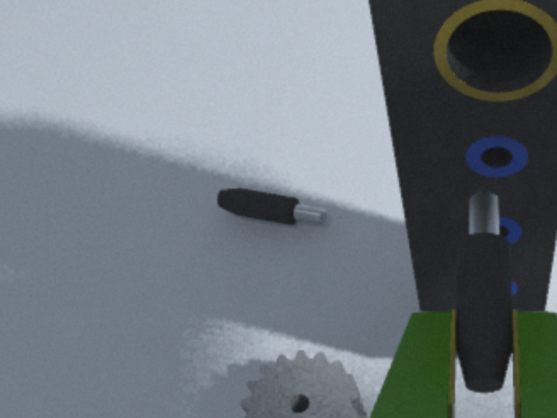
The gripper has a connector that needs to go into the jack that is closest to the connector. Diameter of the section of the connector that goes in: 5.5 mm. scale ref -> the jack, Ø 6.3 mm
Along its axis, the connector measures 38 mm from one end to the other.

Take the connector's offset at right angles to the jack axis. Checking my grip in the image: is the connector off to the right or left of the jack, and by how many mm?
Left, 2 mm
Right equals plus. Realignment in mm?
2 mm
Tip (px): (484, 197)
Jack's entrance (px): (496, 157)
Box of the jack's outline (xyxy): [480, 146, 512, 167]
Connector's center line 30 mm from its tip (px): (484, 342)
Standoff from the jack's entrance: 10 mm
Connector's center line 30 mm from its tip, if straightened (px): (484, 342)
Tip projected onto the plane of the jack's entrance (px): (484, 154)
